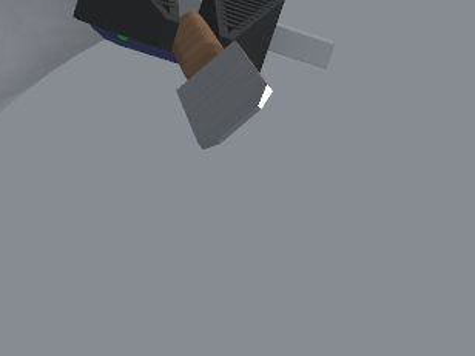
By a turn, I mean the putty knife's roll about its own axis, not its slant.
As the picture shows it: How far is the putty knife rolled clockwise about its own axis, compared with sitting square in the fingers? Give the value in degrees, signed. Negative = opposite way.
32

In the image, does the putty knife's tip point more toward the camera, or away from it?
Toward

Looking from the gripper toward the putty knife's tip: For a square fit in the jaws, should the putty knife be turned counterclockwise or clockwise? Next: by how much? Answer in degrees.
32 degrees clockwise
